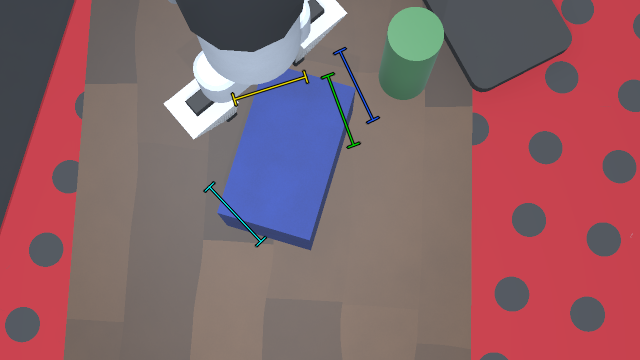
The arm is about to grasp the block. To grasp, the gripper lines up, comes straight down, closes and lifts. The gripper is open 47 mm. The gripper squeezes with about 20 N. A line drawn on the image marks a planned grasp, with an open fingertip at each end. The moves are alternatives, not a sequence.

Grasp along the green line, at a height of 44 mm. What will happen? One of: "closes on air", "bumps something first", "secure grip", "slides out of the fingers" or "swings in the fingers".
slides out of the fingers

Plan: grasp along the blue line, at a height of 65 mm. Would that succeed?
No

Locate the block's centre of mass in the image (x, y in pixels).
(288, 159)
